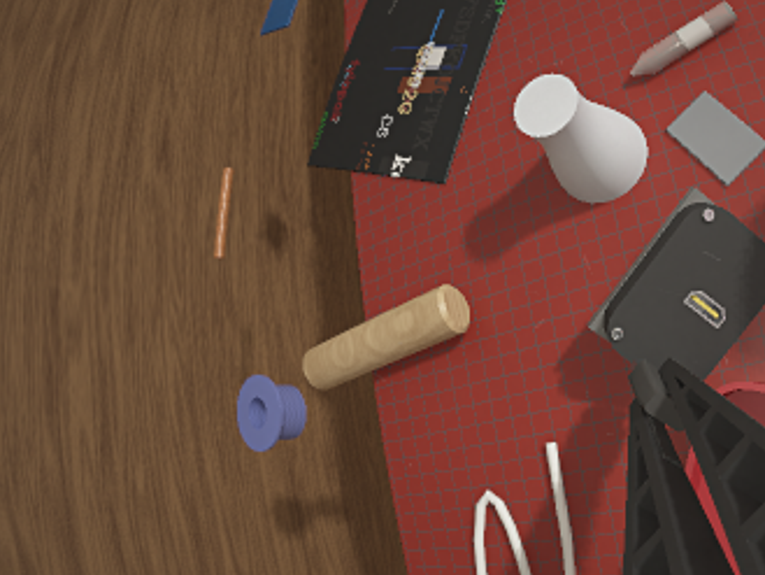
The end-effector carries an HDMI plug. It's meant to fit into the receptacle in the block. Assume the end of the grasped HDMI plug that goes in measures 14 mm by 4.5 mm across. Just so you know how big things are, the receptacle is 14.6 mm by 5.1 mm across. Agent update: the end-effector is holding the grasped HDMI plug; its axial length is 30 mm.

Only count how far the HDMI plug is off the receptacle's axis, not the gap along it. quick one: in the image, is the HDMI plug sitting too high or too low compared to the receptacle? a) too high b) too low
b

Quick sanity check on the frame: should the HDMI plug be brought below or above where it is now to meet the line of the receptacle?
Above

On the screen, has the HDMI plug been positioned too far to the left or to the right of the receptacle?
It has been positioned too far to the left.

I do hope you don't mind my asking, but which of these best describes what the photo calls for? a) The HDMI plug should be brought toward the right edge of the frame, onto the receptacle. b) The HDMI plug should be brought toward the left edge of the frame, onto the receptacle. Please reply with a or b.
a

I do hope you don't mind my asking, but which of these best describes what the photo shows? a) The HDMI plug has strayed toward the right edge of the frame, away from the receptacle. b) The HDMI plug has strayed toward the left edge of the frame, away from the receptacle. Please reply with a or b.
b
